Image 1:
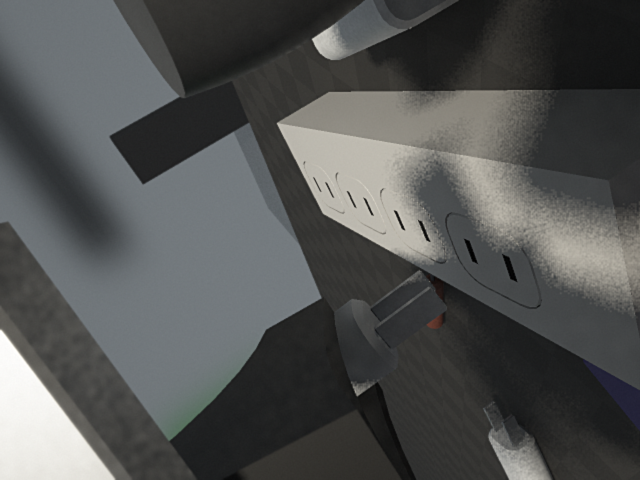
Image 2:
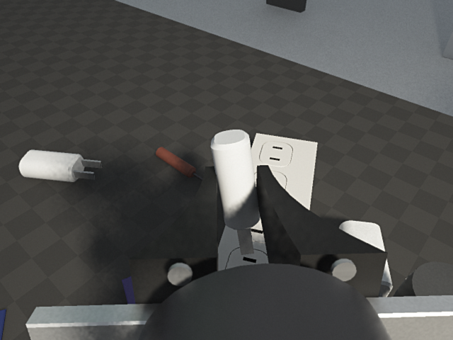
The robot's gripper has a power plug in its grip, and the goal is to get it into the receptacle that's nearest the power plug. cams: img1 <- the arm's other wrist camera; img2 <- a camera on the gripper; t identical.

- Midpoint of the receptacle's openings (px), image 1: (489, 259)
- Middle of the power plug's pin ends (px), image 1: (433, 288)
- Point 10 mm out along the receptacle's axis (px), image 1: (455, 284)
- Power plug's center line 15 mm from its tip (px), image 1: (382, 325)
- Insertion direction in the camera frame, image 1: [0.82, -0.54, 0.18]
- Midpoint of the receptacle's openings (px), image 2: (247, 270)
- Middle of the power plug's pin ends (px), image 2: (246, 245)
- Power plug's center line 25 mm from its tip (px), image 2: (239, 202)
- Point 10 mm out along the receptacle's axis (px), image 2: (247, 259)
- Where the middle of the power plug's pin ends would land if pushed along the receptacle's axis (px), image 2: (245, 260)
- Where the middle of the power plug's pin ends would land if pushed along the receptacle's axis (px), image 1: (474, 258)

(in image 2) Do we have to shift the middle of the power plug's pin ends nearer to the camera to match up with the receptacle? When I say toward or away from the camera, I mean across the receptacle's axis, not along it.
Yes

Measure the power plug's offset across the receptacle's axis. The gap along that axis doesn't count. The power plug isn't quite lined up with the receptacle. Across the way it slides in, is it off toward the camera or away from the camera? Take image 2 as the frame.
away

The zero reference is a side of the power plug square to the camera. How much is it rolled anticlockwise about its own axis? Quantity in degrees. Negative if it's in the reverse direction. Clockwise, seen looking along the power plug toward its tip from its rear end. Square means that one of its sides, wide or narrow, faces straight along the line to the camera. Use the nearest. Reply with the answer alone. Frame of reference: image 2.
-2

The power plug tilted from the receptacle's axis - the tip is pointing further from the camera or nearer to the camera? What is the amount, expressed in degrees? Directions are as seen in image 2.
18° nearer

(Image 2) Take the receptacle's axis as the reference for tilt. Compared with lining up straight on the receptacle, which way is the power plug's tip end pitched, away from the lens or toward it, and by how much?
Toward the lens, 18°

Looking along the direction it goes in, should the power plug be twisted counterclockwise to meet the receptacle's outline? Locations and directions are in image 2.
No.

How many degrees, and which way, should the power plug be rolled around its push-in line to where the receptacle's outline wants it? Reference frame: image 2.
17° clockwise.
